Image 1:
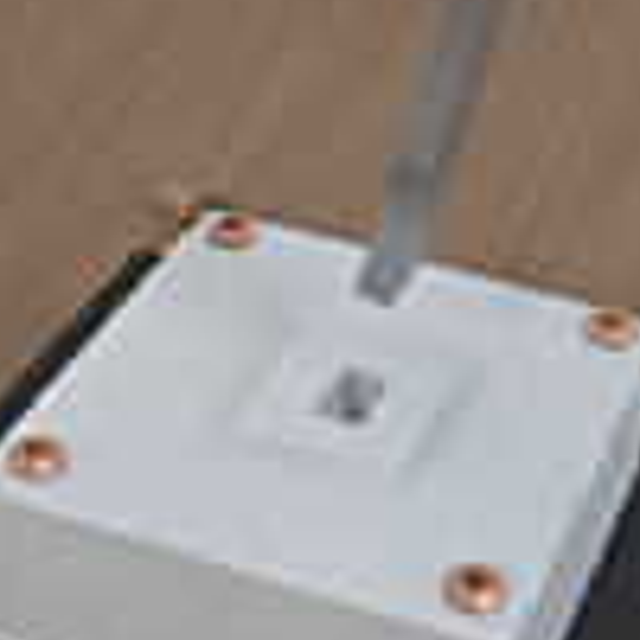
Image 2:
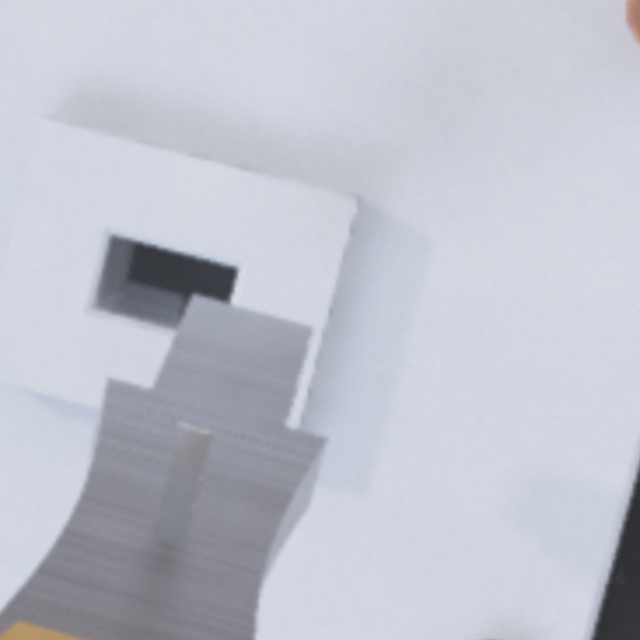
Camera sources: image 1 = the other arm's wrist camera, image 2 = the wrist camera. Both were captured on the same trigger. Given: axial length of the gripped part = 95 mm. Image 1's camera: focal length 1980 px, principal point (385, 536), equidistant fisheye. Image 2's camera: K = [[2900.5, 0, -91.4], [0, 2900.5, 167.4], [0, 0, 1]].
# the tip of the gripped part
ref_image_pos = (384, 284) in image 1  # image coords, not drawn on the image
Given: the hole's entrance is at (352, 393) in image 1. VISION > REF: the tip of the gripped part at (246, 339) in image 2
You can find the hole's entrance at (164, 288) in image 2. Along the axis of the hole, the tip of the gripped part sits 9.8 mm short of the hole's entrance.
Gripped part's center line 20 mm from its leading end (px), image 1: (438, 125)
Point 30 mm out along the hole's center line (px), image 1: (371, 139)
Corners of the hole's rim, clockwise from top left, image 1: (344, 364), (390, 377), (360, 423), (312, 409)
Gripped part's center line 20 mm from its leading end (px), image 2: (204, 450)
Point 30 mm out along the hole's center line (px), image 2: (104, 346)
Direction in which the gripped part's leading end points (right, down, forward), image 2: [0.23, -0.26, 0.94]
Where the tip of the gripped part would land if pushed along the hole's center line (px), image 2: (259, 320)
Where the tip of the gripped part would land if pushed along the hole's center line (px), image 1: (378, 361)
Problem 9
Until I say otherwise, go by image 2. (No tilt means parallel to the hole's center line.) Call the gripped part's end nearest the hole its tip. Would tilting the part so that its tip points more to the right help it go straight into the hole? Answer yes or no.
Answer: no
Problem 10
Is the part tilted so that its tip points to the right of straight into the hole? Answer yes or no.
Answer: yes
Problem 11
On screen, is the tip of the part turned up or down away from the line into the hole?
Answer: up
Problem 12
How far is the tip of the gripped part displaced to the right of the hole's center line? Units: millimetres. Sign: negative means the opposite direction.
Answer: +6.3
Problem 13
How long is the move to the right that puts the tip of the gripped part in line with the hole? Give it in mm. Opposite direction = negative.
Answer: -6.3
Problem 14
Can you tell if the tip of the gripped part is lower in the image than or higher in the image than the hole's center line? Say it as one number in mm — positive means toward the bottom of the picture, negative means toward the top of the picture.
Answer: +2.0
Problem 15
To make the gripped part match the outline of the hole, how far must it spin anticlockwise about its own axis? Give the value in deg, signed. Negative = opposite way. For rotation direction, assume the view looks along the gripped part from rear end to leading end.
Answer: +1
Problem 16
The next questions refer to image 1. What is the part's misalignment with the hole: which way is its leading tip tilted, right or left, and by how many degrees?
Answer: Left, 11 degrees
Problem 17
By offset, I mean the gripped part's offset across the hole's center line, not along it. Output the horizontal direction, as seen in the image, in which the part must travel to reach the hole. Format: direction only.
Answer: left
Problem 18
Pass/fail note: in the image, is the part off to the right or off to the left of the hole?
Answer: Off to the right
